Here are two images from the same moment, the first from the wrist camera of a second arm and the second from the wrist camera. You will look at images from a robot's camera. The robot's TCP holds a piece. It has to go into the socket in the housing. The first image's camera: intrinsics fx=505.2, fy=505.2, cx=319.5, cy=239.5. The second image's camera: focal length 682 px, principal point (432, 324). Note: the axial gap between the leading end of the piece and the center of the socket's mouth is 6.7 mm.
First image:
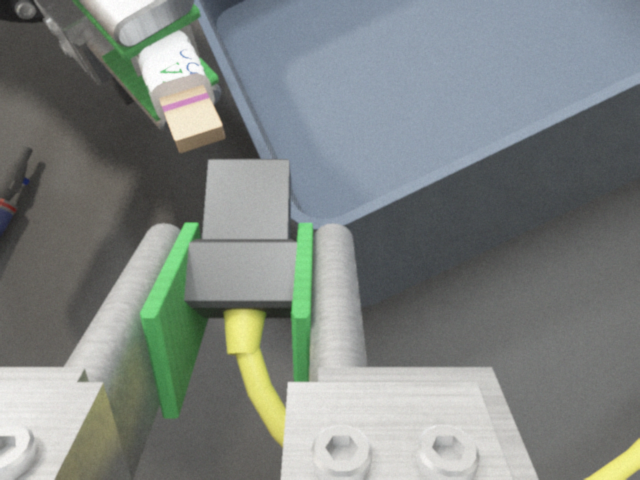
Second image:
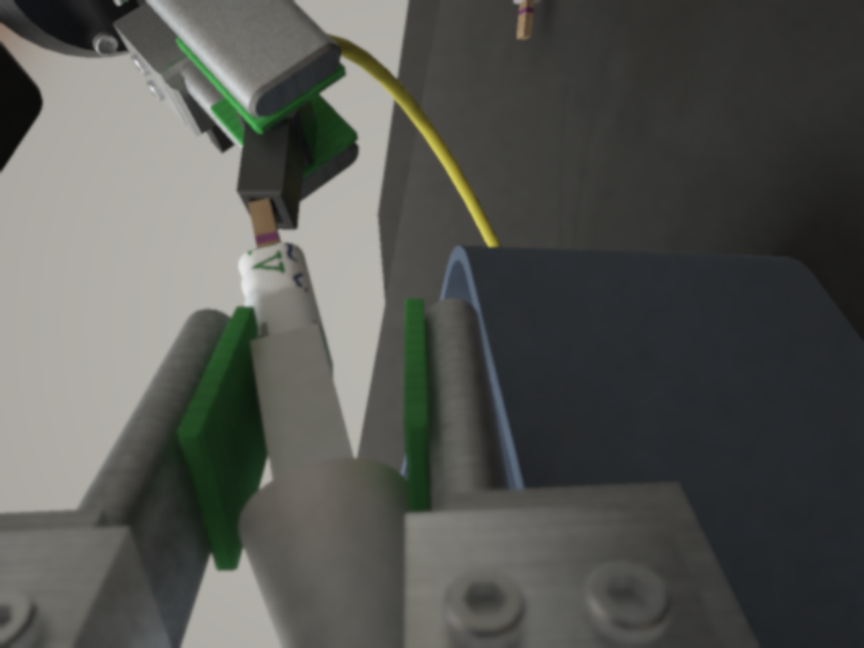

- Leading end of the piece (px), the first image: (201, 139)
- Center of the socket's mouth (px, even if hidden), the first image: (251, 168)
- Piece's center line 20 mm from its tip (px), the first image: (174, 77)
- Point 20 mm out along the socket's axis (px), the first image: (256, 66)
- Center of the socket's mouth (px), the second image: (268, 213)
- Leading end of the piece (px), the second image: (265, 222)
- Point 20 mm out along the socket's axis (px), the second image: (255, 326)
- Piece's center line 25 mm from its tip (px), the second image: (290, 339)
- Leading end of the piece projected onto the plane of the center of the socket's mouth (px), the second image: (269, 183)
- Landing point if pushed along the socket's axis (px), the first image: (198, 174)

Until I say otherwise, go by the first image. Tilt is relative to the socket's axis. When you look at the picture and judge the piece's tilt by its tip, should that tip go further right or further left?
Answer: The tip should go further left.

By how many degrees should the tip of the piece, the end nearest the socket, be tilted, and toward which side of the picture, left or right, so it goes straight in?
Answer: 19° to the left

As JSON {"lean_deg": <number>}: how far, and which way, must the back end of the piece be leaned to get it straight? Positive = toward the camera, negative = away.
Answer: {"lean_deg": 24}

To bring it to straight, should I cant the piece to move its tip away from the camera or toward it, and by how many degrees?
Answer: Tip away from the camera, 24°

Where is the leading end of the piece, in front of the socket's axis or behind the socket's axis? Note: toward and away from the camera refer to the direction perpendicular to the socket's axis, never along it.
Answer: Behind

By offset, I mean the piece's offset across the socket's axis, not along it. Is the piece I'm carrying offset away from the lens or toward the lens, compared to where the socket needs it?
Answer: It's offset away from the lens.
